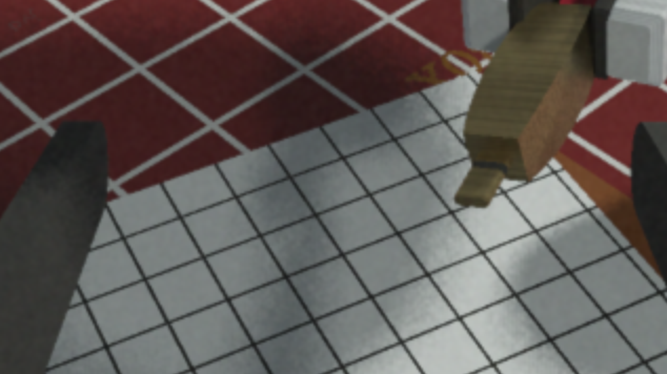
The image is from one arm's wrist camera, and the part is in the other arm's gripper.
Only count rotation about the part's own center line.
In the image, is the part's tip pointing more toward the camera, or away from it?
toward
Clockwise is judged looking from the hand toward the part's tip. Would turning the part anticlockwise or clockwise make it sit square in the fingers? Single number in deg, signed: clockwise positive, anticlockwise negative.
-10
